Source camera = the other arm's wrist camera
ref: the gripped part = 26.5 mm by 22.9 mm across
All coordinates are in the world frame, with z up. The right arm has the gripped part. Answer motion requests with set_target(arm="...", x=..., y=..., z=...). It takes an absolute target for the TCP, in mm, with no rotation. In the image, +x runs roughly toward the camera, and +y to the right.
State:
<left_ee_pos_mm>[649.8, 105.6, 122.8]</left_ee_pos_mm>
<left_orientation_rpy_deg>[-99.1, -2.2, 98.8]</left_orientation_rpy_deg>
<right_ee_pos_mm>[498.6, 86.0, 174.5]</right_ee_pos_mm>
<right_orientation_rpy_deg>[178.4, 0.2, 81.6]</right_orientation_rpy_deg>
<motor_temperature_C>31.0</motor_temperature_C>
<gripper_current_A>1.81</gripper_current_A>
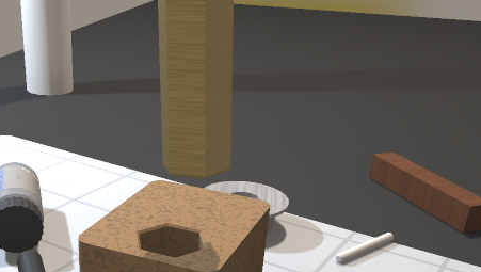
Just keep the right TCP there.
set_target(arm="right", x=498.6, y=86.0, z=174.5)
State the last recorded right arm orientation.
[178.4, 0.2, 81.6]
